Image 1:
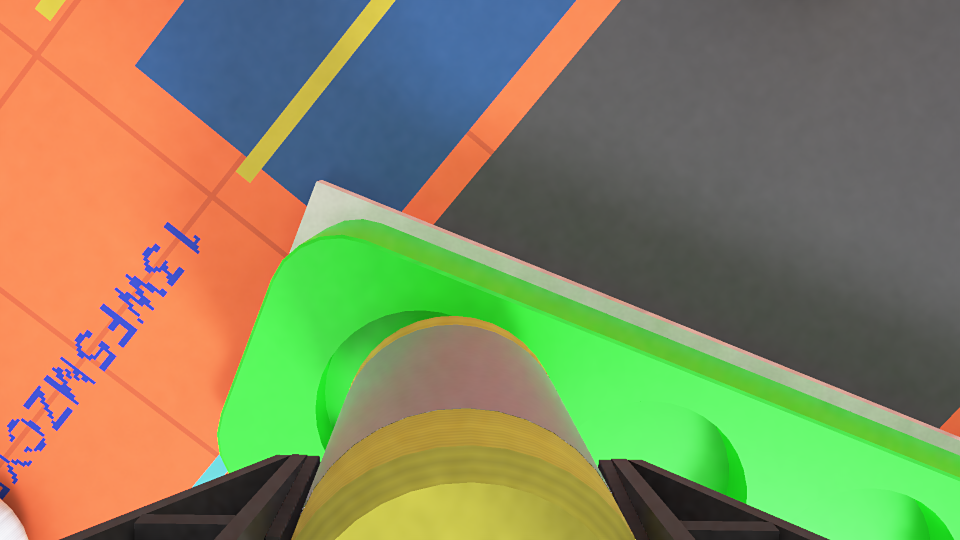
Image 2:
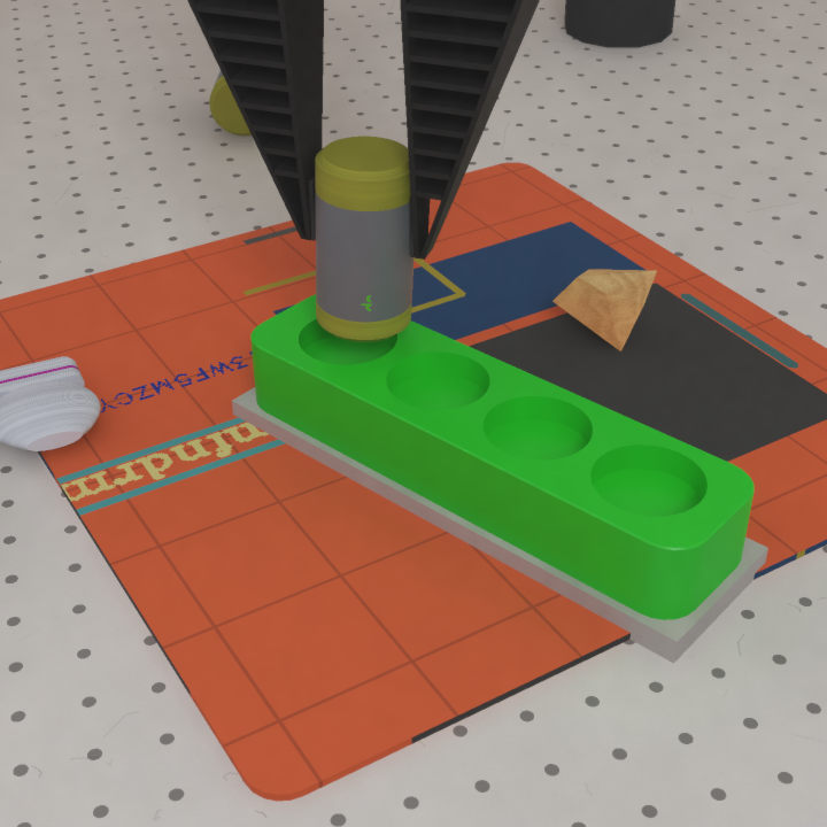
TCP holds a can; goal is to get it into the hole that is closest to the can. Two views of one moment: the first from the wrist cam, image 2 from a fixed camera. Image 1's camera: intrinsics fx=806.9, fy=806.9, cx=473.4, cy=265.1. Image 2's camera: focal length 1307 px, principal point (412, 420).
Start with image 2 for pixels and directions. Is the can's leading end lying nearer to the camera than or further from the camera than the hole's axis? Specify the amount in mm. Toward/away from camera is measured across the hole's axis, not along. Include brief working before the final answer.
Image 2: leading end at (363, 321), hole at (348, 337)
Image 1: leading end at (451, 416), hole at (419, 412)
Let g be the gap along the axis, d the offset away from image 2's camera, and s the offset to the right in image 2
s ≈ 5.0 mm
In image 2 it looks 4.9 mm out along the axis: 0.85 g + 0.53 d = 4.9
In image 1 it looks -0.2 mm out along the axis: 0.33 g - 0.81 d - 0.49 s = -0.2
Solving: g = 6.0 mm, d = -0.3 mm
Final answer: Nearer, 0.3 mm
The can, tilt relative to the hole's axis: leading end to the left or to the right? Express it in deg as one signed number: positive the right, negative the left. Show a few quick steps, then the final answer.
Leading end at (363, 321)
50 mm back along its center line: (366, 170)
If it were straight, that would be at (358, 171)
The difference has a component of 7.6 px to the right
At about 3.5 px/mm, that's 7.6 / 3.5 = 2.2 mm
Its tail end leans asin(2.2 / 50) = 3° that way, so its leading end points to the left
Final answer: -3
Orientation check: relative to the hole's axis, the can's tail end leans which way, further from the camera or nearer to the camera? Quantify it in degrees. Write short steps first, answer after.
If it were straight, the can would be seen about 59° from end-on
It's seen about 60° from end-on
Its tail end leans 60 - 59 = 1° further from the camera, so its leading end points nearer to the camera
Final answer: Further, 1°
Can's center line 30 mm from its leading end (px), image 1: (456, 505)
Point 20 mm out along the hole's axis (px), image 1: (410, 466)
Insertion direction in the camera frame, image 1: [-0.01, -0.15, 0.99]
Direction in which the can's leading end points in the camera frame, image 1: [-0.05, -0.12, 0.99]
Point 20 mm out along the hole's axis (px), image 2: (345, 281)
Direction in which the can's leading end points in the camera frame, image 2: [-0.04, 0.82, 0.57]
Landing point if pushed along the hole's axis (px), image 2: (364, 337)
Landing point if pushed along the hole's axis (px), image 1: (452, 402)
